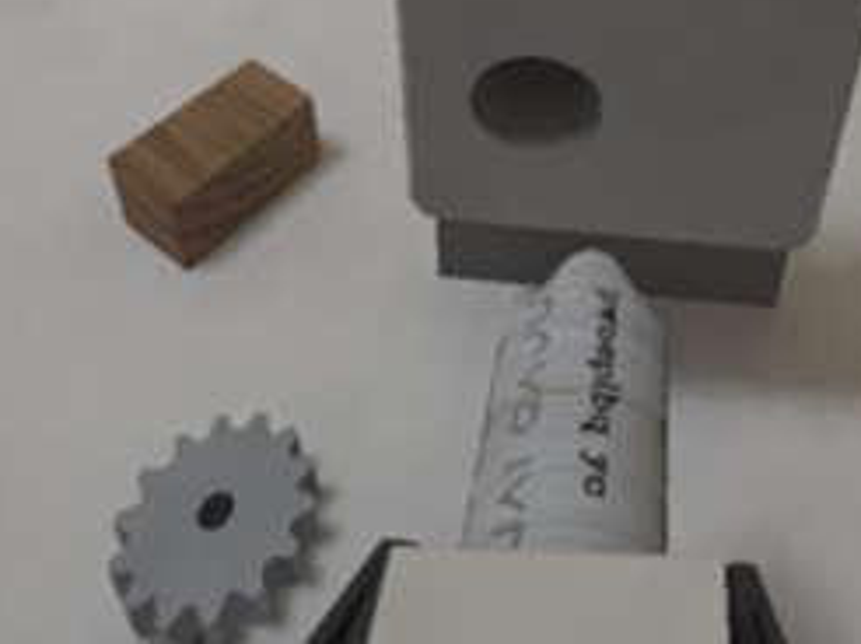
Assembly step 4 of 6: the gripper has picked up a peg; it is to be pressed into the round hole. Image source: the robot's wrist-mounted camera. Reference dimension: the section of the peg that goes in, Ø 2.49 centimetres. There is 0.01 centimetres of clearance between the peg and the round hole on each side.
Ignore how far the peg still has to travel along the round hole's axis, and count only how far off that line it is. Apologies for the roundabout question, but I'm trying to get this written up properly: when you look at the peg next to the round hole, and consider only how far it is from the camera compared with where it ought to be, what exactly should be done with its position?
Move it closer to the camera

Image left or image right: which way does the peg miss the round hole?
Image right

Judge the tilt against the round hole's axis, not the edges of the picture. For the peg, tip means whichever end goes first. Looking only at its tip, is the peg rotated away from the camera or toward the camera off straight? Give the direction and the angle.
Away from the camera, 9°

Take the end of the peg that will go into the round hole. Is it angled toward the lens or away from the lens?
Away from the lens

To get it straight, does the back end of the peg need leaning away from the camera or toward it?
Away from the camera
